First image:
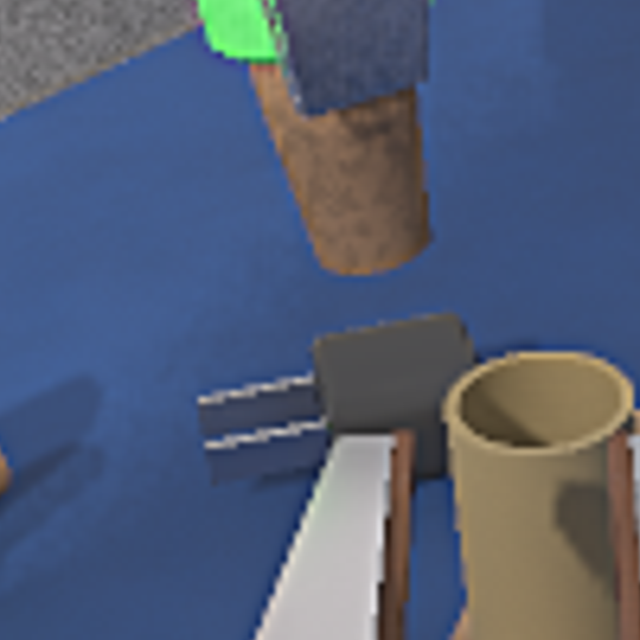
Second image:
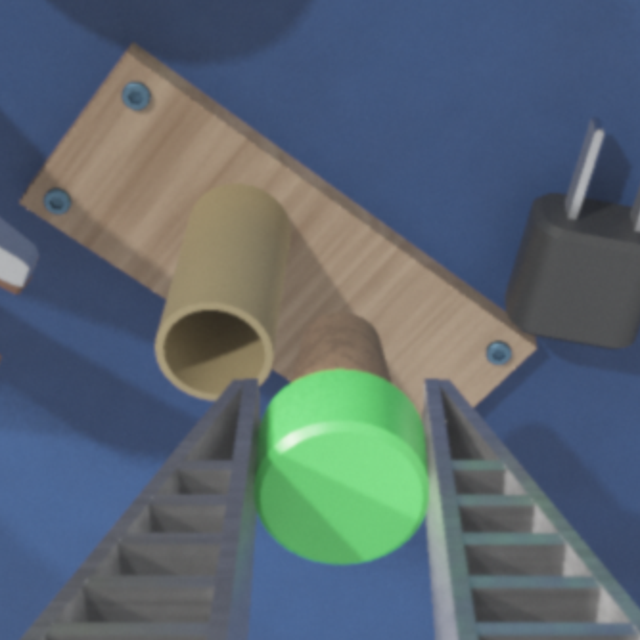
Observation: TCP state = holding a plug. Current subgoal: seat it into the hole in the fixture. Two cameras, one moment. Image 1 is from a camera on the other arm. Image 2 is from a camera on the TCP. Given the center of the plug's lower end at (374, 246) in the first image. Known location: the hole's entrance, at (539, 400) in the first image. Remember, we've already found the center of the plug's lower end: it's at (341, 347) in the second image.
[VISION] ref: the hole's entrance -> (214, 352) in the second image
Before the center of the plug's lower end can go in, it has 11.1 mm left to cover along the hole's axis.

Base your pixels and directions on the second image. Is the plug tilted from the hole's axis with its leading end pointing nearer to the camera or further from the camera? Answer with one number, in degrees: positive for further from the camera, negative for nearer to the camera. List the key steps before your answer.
If it were straight, the plug would be seen about 33° from end-on
It's seen about 29° from end-on
Its back end leans 33 - 29 = 4° nearer to the camera, so its leading end points further from the camera
Answer: 4

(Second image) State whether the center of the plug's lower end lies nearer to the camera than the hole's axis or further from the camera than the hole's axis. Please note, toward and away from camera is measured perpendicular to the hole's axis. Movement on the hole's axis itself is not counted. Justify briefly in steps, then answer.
The second image: leading end at (341, 347), hole at (214, 352)
The first image: leading end at (374, 246), hole at (539, 400)
Let g be the gap along the axis, d the offset away from the second image's camera, and s the offset to the right in the second image
s ≈ 20.3 mm
In the second image it looks -4.9 mm out along the axis: 0.57 g + 0.82 d - 0.06 s = -4.9
In the first image it looks 18.4 mm out along the axis: 0.84 g + 0.14 d + 0.53 s = 18.4
Solving: g = 11.1 mm, d = -12.2 mm
Answer: nearer

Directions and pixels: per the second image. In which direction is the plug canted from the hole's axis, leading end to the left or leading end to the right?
left
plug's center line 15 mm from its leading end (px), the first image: (346, 121)
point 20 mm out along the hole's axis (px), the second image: (199, 423)
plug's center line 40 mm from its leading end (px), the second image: (341, 494)
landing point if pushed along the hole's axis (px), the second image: (343, 310)
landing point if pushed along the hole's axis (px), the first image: (386, 332)

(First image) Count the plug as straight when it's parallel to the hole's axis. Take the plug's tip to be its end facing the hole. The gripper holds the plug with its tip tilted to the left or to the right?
The tip is tilted to the right.

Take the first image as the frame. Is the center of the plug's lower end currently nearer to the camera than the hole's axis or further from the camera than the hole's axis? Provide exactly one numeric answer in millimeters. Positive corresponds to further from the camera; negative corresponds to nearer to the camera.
17.5

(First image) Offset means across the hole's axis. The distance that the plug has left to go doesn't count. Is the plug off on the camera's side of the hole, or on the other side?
the other side
